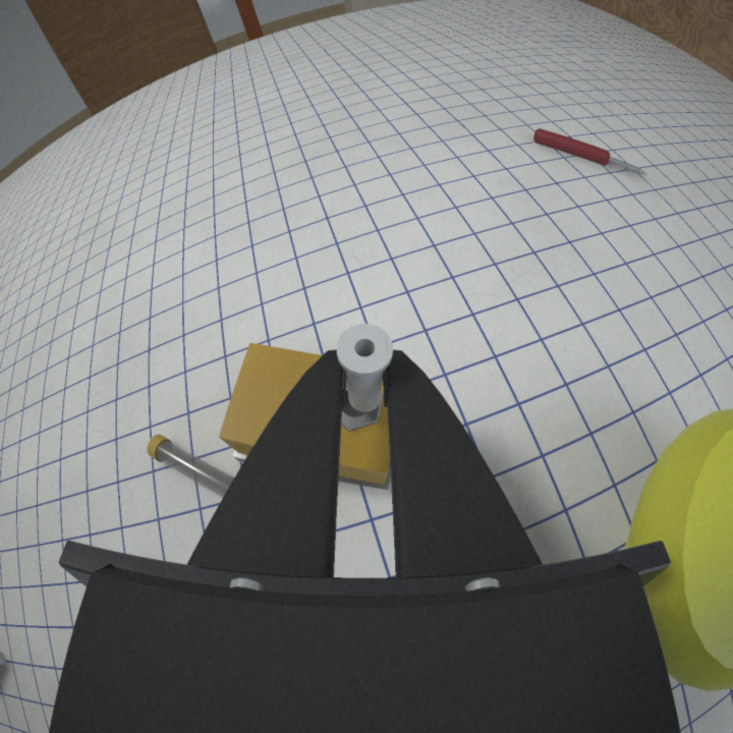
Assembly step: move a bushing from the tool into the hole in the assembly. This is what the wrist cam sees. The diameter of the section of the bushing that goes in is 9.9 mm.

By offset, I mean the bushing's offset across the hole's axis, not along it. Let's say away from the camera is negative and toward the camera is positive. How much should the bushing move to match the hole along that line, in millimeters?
-0.7 mm

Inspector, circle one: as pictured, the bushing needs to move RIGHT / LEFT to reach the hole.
Left

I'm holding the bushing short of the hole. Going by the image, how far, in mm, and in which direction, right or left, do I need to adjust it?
3.1 mm, left

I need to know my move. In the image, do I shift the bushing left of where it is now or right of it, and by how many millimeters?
Left of it, 3.1 mm
